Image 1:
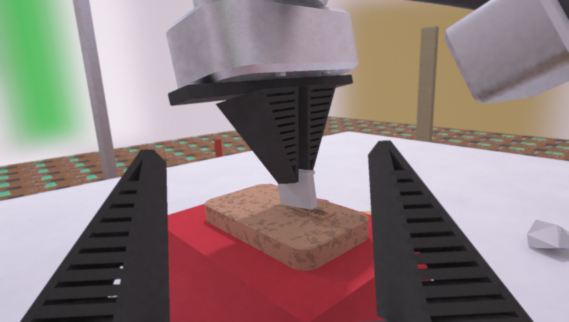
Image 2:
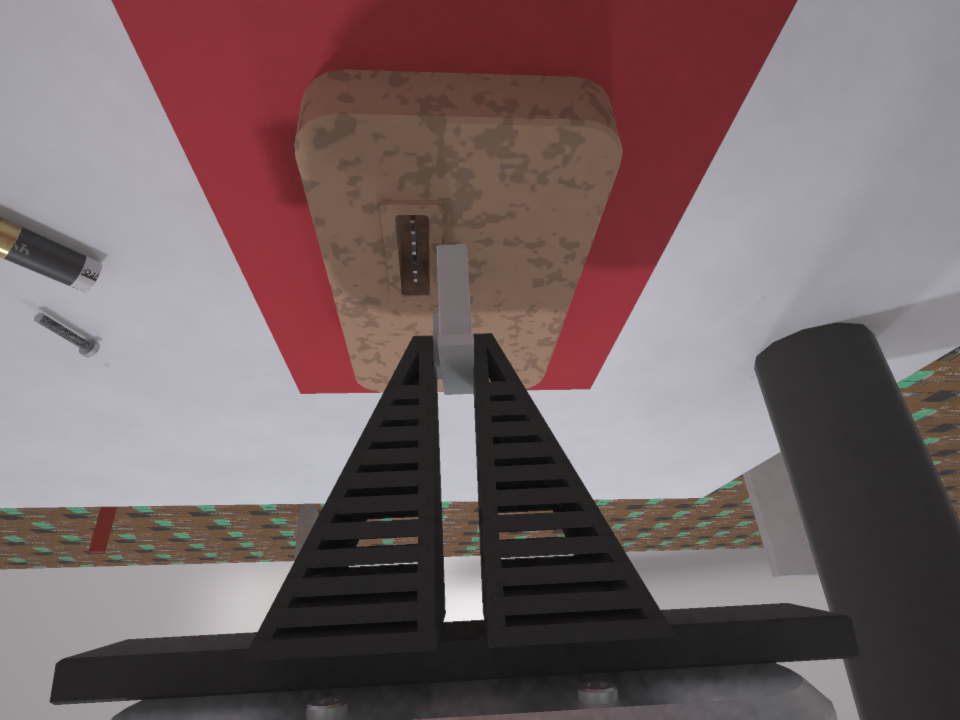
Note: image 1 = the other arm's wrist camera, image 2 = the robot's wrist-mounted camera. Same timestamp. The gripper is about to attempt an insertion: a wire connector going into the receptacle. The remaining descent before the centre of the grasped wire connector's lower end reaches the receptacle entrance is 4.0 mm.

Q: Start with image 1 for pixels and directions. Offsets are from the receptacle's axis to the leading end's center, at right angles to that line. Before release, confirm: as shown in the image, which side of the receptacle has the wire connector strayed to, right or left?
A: Left
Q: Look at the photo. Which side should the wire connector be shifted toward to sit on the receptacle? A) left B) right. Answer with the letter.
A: B
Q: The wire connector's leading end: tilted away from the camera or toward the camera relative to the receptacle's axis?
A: toward
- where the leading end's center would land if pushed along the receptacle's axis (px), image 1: [298, 212]
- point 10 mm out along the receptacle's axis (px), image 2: [413, 299]
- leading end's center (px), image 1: [298, 205]
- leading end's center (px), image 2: [453, 277]
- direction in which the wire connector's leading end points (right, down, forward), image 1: [0.14, 0.98, 0.16]
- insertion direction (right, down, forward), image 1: [0.04, 0.97, 0.25]
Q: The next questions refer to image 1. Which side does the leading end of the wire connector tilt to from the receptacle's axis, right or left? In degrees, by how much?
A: right, 6°
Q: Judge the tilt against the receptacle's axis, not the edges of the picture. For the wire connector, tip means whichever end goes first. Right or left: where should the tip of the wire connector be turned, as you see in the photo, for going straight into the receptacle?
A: left
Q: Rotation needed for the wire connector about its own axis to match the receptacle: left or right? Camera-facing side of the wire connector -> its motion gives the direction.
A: left
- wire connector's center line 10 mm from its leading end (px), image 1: [296, 188]
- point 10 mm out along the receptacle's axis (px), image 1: [309, 192]
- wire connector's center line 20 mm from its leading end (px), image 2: [457, 370]
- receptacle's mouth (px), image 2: [414, 259]
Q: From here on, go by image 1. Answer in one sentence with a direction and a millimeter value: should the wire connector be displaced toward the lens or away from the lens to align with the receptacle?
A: It should be displaced 4.9 mm away from the lens.
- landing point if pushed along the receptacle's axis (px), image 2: [453, 261]
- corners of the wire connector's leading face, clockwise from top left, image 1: [280, 205], [286, 202], [318, 206], [311, 209]
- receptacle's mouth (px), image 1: [309, 209]
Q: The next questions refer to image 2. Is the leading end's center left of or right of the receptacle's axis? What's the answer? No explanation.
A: right
